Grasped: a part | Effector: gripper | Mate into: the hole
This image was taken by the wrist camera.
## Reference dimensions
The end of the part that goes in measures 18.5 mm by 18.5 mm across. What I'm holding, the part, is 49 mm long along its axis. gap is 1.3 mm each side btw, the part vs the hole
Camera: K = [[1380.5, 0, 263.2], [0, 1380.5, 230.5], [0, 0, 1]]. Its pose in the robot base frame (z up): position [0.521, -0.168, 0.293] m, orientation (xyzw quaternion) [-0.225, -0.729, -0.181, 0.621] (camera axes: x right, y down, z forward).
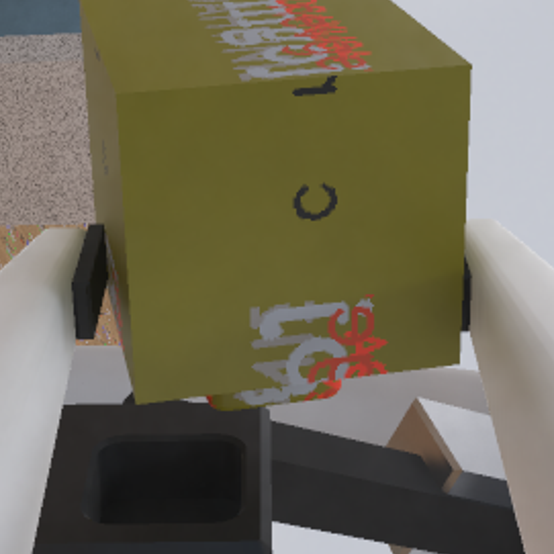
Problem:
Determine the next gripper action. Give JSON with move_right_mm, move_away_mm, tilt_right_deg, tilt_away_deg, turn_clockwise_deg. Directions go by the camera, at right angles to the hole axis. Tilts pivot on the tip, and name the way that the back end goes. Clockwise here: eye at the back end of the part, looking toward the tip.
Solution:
{"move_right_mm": -14.1, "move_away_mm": -2.6, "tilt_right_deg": 1, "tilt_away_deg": 0, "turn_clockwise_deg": 12}
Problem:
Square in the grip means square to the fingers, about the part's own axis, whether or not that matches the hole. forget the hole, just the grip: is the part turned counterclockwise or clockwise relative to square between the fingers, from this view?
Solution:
counterclockwise
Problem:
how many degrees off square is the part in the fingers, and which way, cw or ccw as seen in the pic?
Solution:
12° ccw
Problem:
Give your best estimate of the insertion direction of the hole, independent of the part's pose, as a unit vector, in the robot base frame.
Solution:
[0.18, 0.98, -0.07]
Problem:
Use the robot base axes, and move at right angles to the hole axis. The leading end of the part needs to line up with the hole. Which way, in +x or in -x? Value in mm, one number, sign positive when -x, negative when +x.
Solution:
-5.1
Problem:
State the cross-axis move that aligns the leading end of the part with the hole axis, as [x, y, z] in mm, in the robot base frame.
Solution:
[5.1, -1.9, -13.3]
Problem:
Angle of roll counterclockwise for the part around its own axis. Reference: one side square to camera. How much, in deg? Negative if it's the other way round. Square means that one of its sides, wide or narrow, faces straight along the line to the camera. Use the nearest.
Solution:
11
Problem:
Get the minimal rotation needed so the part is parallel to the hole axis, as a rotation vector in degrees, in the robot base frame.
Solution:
[-1, 0, 0]
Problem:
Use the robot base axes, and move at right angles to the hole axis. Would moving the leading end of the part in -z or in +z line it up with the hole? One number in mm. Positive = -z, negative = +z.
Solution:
13.3
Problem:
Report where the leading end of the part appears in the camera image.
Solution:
(264, 373)
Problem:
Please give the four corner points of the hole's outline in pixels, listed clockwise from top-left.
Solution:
(99, 437), (242, 436), (240, 519), (82, 521)
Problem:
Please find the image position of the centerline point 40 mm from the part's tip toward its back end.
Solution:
(257, 98)
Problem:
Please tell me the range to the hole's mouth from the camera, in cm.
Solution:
19.8 cm
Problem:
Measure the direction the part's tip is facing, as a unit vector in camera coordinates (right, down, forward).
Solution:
[0.02, 0.92, 0.39]
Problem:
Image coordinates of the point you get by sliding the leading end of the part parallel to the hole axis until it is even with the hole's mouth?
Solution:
(265, 462)
